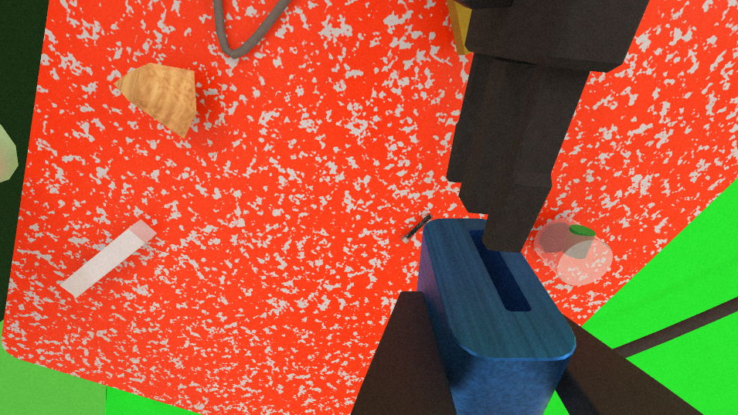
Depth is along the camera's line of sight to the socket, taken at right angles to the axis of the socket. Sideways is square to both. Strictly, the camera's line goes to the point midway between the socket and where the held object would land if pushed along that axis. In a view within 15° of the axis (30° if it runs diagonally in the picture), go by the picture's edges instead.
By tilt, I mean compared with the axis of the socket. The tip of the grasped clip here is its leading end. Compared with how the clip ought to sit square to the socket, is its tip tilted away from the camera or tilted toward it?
Toward it

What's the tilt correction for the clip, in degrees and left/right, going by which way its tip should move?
4.1° right

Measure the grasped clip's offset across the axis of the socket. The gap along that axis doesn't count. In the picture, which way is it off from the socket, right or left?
left

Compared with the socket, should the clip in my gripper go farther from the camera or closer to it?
It should go farther from the camera.

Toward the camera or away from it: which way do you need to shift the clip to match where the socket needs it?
Away

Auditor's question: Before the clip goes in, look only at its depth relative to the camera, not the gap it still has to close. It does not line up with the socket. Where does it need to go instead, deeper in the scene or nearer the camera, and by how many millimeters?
Deeper in the scene, 19 mm
